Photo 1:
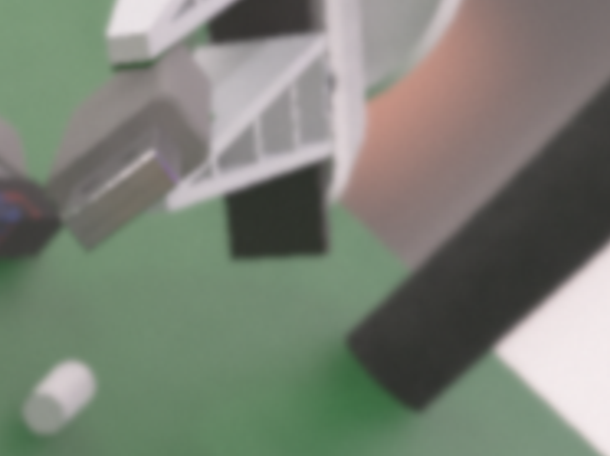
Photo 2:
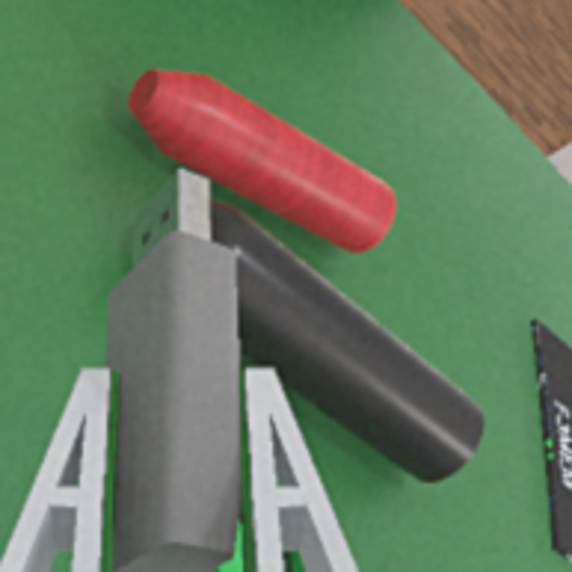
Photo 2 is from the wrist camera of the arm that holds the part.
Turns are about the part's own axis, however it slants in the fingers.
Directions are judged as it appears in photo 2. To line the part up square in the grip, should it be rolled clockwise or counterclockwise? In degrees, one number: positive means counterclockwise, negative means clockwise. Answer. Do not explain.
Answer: 30.1
